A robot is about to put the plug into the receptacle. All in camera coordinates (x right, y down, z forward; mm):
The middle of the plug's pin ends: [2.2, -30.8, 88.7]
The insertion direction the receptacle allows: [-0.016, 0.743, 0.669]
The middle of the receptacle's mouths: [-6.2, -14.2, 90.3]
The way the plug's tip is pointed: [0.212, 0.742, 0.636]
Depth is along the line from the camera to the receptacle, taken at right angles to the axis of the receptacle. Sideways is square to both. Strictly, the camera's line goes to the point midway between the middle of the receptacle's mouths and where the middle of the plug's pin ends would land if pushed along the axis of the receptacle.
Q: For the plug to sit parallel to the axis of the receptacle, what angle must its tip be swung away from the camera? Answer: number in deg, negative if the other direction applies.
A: 2
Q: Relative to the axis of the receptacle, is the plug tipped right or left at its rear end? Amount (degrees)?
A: 13 degrees left
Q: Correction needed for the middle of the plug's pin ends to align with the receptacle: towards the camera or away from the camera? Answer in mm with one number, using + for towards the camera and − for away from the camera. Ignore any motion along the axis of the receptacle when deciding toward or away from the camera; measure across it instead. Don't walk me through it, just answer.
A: 10
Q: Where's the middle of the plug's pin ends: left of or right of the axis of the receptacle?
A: Right
